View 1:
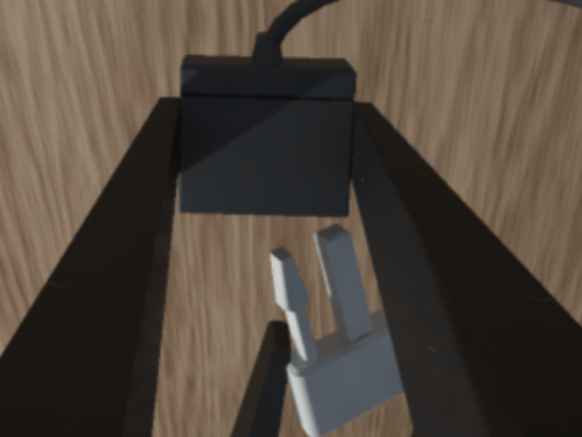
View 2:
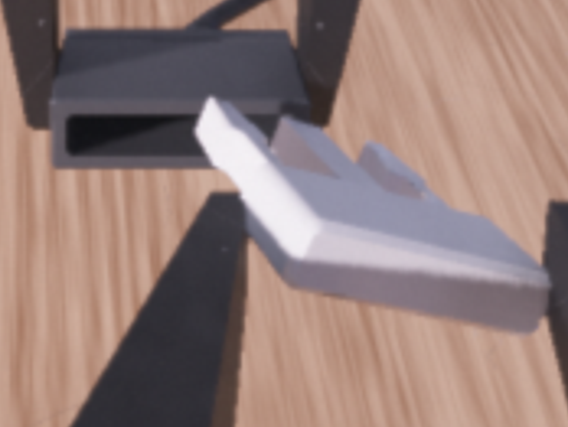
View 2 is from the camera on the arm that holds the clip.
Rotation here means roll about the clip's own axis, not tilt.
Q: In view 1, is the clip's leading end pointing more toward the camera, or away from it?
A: Toward
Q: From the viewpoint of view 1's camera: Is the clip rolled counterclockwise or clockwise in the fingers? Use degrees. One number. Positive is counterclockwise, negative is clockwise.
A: 23
